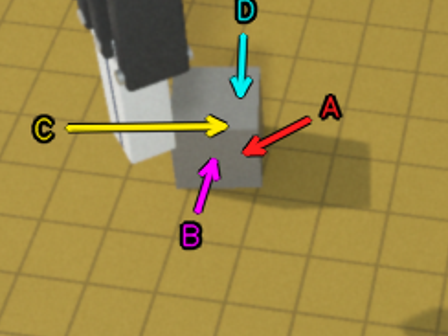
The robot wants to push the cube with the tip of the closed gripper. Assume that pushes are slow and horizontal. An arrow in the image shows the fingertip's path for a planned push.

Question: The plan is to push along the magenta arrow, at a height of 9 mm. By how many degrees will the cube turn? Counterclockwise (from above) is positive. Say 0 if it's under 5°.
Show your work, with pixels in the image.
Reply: The push goes from [197, 210] to [213, 161].
In the image, it goes mostly up.
The center of mass is at [218, 127]. Projected to the push's height, it's at [219, 139].
The push's line passes through the center of mass.
Pushing up, through the center of mass, slides it with almost no turn.
Answer: 0
